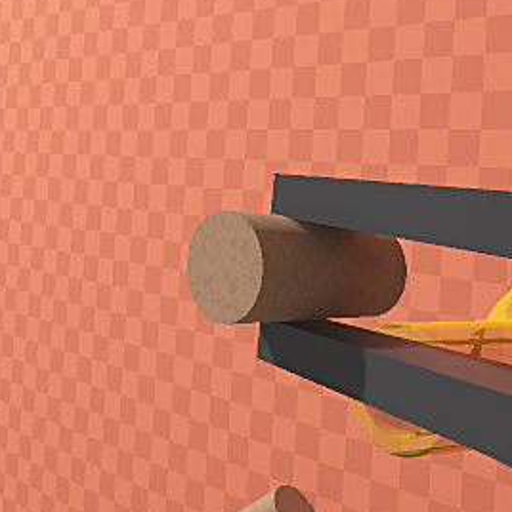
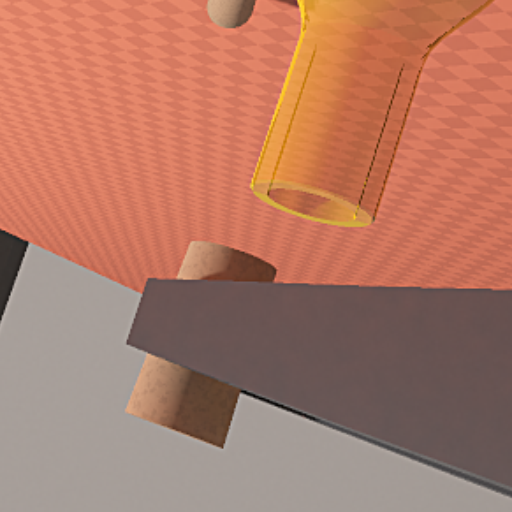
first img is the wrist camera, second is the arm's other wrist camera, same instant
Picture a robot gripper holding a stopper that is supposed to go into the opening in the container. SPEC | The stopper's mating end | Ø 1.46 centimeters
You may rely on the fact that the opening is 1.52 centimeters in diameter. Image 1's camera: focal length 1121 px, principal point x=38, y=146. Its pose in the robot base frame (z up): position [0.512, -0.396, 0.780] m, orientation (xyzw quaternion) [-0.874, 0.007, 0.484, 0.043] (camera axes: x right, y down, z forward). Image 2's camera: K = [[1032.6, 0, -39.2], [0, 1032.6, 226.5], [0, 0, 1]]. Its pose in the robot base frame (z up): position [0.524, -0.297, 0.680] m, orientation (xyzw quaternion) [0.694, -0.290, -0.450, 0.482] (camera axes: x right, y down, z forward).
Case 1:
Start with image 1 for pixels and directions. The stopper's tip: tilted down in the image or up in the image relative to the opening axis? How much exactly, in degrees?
0 deg

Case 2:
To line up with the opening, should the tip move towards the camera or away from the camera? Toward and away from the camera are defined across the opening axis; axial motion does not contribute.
away
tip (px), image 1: x=369, y=270
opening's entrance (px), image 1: x=397, y=389
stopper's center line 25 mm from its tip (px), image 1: x=242, y=267
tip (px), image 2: x=233, y=256
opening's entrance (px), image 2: x=310, y=205
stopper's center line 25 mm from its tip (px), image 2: x=180, y=409
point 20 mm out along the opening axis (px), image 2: x=275, y=313
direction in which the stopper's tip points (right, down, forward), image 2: [0.35, -0.93, 0.12]
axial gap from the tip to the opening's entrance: 16.4 mm
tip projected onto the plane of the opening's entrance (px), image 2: x=265, y=159
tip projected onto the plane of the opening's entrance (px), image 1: x=442, y=271
